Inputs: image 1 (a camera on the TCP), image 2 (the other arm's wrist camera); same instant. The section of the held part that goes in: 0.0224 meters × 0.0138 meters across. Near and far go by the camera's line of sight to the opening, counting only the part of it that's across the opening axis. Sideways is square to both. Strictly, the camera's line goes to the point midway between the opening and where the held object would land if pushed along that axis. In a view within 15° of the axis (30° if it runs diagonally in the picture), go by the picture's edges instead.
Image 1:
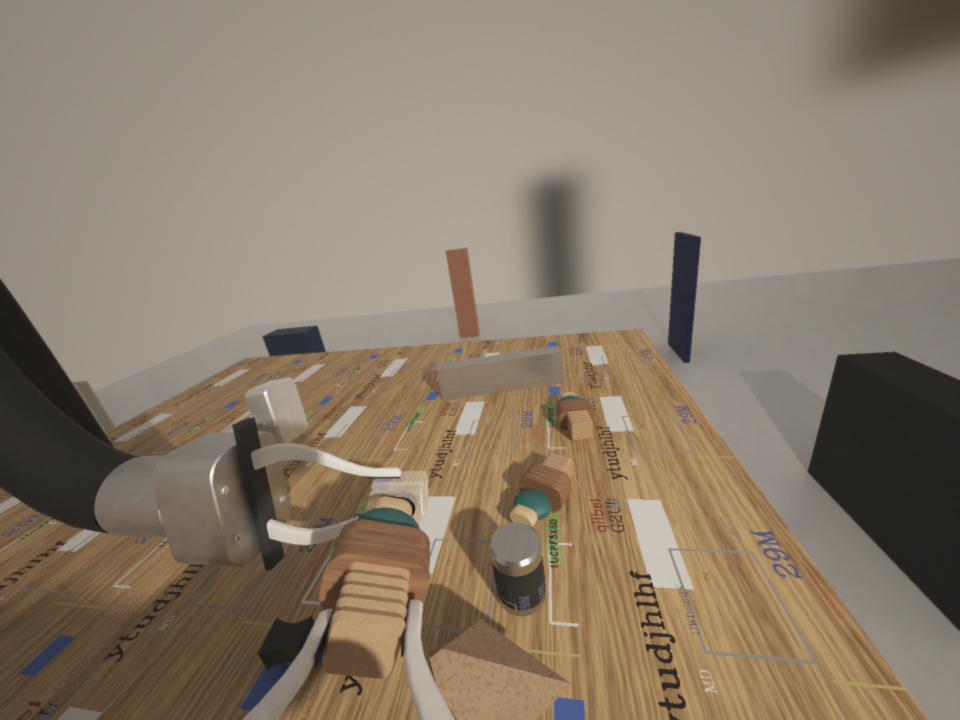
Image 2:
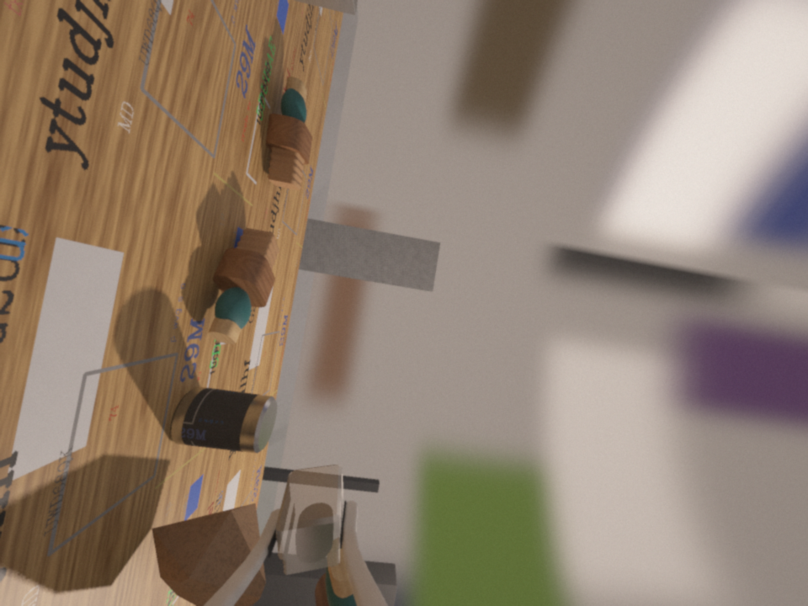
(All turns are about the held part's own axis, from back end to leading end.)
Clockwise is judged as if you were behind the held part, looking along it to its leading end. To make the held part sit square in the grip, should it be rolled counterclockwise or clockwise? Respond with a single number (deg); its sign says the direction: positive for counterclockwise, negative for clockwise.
16.0
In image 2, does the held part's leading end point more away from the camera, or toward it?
Toward
